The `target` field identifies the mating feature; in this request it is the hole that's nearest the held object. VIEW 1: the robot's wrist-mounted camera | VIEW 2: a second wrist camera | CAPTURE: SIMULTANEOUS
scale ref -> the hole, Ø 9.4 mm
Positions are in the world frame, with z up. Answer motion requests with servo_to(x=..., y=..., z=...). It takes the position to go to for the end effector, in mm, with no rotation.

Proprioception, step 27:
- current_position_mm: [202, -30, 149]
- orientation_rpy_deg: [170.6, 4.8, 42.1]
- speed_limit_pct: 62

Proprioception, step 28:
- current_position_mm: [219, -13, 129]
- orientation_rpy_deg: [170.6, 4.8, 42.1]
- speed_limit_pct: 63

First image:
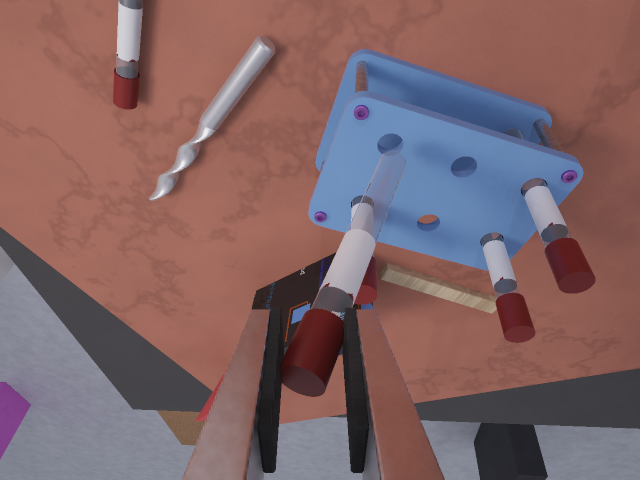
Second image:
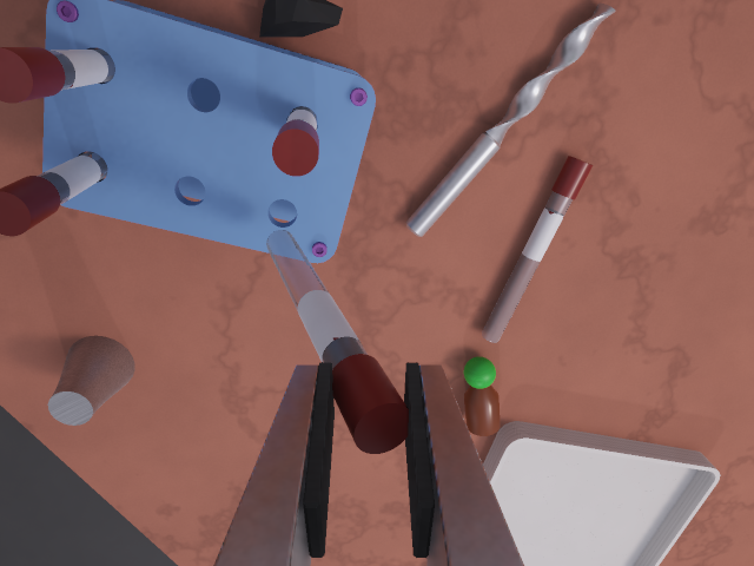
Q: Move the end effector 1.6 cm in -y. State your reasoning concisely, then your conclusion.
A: Now at [219, -13, 129]
Move by [0, -16, 0]
x: 219 + 0 = 219
y: -13 - 16 = -29
z: 129 + 0 = 129
So: servo_to(x=219, y=-29, z=129)

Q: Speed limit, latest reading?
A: 63%

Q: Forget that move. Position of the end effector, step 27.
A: [202, -30, 149]

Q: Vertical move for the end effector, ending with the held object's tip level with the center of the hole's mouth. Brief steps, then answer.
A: Now at [219, -13, 129]
Move by [0, 0, -16]
x: 219 + 0 = 219
y: -13 + 0 = -13
z: 129 - 16 = 113
So: servo_to(x=219, y=-13, z=113)
